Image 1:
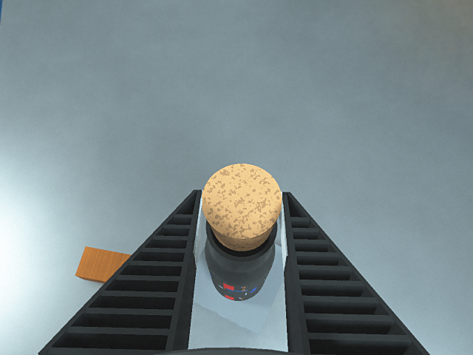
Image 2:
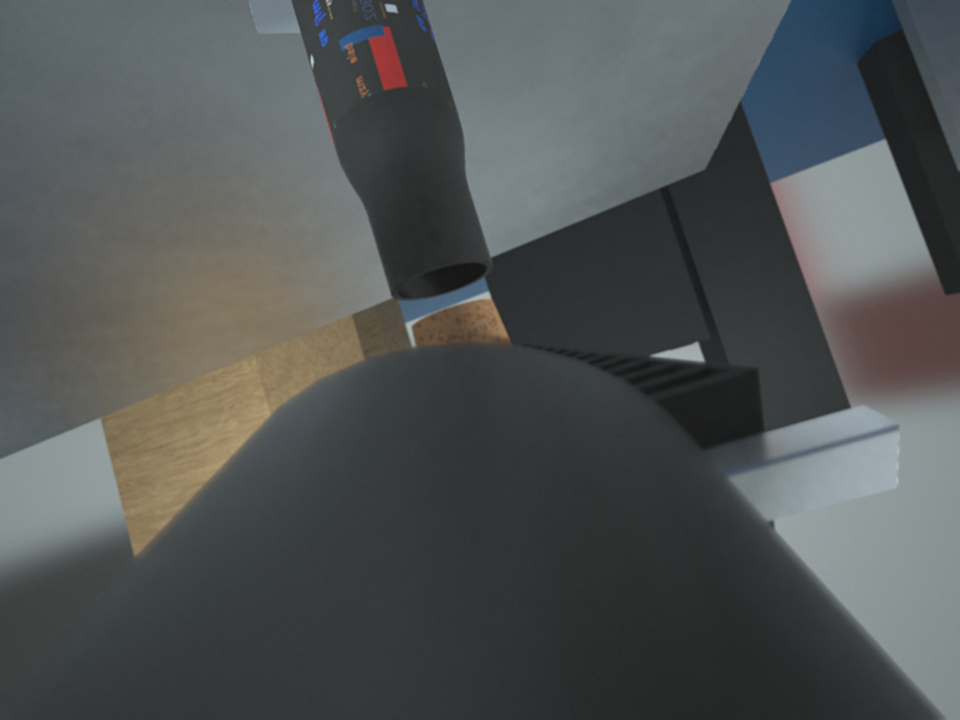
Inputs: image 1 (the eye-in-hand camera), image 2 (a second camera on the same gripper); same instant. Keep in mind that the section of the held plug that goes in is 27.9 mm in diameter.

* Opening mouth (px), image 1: (241, 225)
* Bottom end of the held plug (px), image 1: (242, 221)
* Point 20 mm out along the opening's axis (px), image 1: (242, 211)
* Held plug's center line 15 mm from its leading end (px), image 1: (241, 208)
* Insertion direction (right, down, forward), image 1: [-0.02, 0.42, 0.91]
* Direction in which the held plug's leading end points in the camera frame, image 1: [0.01, 0.43, 0.90]
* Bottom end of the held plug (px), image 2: (452, 314)
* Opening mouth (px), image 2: (442, 281)
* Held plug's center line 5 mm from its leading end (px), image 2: (457, 330)
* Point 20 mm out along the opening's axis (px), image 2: (461, 343)
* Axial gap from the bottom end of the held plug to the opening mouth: 10.9 mm
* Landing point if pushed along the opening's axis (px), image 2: (442, 280)
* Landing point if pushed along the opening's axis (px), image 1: (241, 228)
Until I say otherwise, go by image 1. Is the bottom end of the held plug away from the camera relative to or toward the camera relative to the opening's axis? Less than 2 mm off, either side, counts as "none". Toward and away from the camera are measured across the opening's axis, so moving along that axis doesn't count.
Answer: none
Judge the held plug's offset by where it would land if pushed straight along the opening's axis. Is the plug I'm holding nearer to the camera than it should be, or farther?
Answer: It's nearer than it should be.
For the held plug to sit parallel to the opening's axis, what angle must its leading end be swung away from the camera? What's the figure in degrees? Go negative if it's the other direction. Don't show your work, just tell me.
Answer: 1
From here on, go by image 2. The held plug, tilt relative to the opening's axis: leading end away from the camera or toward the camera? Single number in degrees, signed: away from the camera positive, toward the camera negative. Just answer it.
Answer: -1
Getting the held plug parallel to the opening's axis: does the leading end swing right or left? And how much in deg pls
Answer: 2 degrees right
